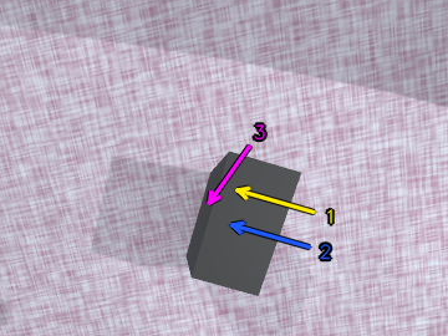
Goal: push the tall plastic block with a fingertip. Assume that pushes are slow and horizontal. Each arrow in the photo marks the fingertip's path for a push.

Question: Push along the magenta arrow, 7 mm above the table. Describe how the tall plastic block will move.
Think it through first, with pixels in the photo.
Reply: The push goes from (249, 146) to (209, 202).
In the photo, it goes mostly down.
The center of mass is at (230, 224). Projected to the push's height, it's at (222, 222).
The push's line passes left of the center of mass.
Pushing down, left of the center of mass, turns it counterclockwise.
Answer: It slides, and turns counterclockwise by about 20° (seen from above).
